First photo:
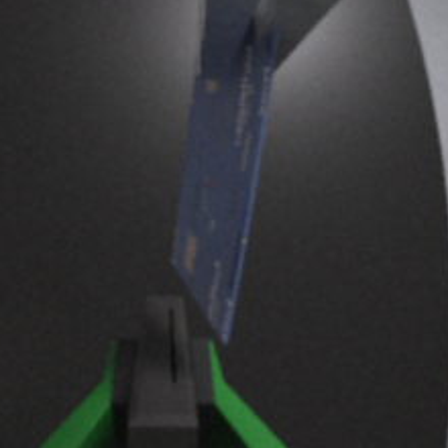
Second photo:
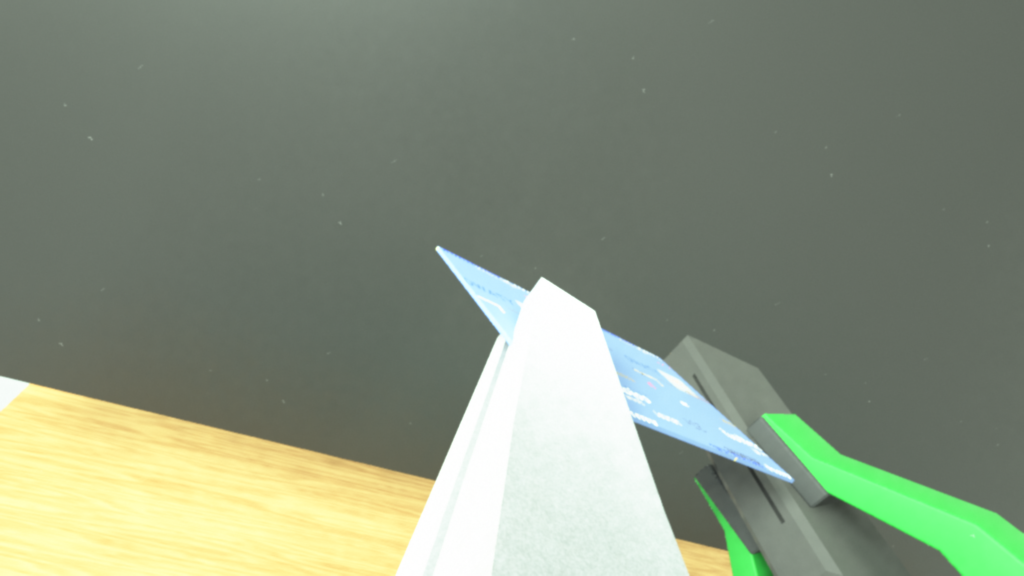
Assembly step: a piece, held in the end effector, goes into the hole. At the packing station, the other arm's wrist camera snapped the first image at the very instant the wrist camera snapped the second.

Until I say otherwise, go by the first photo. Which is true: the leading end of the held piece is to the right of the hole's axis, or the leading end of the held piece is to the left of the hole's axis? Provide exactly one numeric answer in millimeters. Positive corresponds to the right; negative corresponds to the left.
7

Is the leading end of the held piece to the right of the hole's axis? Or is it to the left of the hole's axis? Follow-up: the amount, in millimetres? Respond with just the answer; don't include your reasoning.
7 mm right

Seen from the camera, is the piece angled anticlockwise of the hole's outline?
Yes

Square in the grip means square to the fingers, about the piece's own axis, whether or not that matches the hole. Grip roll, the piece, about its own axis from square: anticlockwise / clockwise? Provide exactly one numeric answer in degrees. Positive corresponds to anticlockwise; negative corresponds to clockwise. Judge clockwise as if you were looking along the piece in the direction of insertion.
10

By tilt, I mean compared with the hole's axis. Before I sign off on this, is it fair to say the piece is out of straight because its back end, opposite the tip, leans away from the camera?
No

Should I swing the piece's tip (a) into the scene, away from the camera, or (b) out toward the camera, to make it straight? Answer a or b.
b
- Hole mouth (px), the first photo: (172, 338)
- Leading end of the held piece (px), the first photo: (195, 297)
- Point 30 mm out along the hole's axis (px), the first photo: (173, 241)
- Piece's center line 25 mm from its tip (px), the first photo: (206, 214)
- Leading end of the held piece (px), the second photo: (717, 412)
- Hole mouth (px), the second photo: (732, 439)
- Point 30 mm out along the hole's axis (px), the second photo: (659, 412)
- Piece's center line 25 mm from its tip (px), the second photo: (664, 388)
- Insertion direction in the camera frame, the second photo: [0.81, 0.36, 0.46]
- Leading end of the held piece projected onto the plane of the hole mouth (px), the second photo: (749, 425)
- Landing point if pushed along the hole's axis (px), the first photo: (193, 338)
